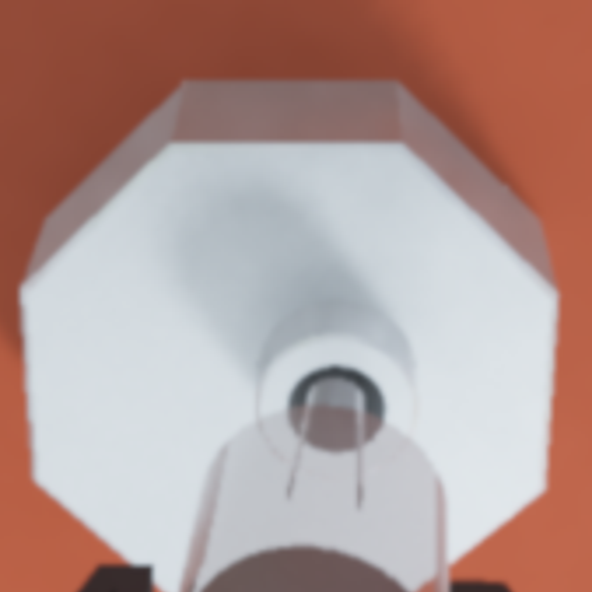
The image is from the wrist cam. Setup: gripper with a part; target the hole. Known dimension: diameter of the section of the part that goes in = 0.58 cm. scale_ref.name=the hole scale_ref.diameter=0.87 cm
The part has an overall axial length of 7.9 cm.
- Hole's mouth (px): [336, 409]
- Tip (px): [335, 402]
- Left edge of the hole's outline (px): [286, 409]
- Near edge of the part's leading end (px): [335, 377]
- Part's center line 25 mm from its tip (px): [317, 566]
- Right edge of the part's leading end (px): [363, 403]
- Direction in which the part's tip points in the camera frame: [0.16, -0.46, 0.87]
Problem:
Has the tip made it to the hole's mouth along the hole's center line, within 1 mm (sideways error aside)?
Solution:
No
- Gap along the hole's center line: 6.6 mm
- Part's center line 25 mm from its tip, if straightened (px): [334, 561]
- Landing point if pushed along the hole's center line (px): [335, 367]
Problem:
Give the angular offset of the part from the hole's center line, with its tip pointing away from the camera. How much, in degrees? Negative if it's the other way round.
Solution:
-1
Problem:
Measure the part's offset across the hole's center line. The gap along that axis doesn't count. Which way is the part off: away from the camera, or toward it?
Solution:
toward
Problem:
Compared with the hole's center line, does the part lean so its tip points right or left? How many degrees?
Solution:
Right, 3°
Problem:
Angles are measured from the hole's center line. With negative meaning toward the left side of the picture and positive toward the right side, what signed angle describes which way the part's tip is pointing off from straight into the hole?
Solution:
+3°
